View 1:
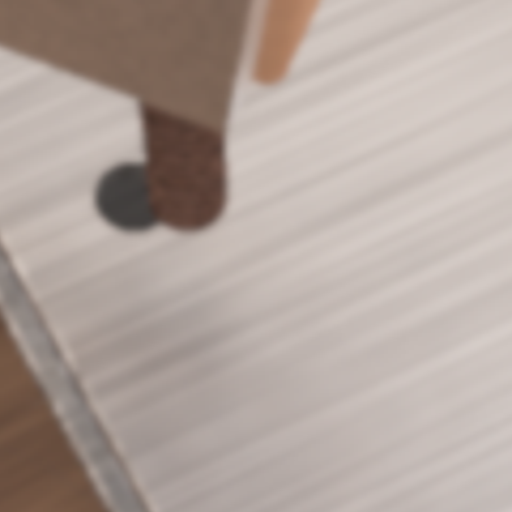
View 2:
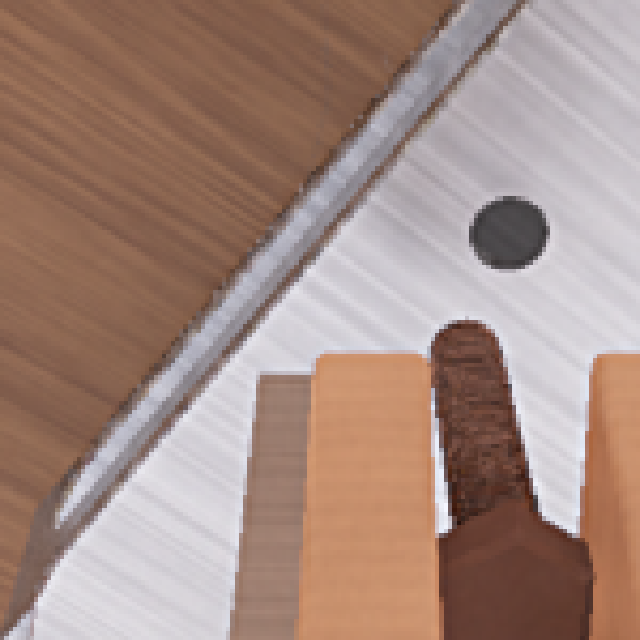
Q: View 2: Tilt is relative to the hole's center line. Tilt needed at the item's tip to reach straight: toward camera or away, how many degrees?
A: Toward, 7.9°
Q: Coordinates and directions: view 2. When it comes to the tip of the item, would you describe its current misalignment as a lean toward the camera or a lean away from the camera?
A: Away
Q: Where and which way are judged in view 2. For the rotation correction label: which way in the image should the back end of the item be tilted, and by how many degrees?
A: Left, 2.3°
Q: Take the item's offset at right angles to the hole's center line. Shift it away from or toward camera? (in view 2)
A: Toward
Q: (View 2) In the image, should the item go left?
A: No
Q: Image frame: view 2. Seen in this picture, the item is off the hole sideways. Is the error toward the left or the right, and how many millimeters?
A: Toward the left, 5 mm
